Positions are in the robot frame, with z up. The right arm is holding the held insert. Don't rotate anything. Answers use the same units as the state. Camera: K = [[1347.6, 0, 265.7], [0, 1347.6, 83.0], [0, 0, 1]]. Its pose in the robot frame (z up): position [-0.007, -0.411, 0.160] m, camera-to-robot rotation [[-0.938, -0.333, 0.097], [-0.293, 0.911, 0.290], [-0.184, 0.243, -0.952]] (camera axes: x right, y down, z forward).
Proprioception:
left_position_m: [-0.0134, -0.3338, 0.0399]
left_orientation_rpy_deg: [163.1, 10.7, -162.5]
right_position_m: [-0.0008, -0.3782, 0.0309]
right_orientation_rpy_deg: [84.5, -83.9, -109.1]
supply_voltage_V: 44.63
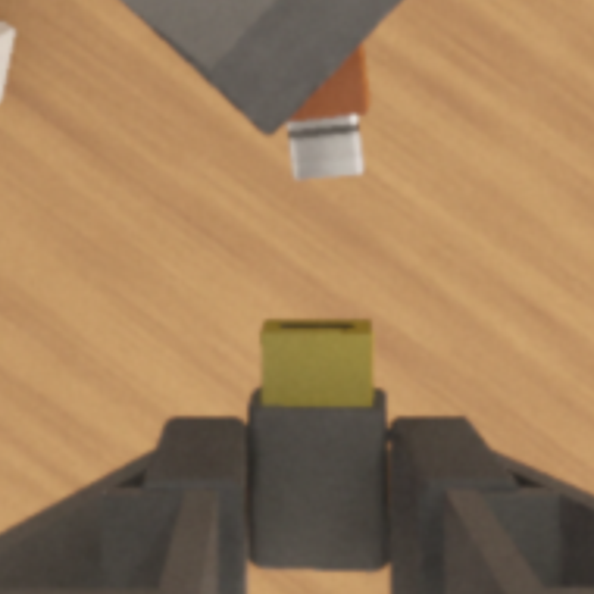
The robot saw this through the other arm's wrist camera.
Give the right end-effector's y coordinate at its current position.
-0.3782
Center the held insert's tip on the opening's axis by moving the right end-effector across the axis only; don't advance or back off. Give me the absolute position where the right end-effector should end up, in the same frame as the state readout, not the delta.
[0.0004, -0.3779, 0.0318]
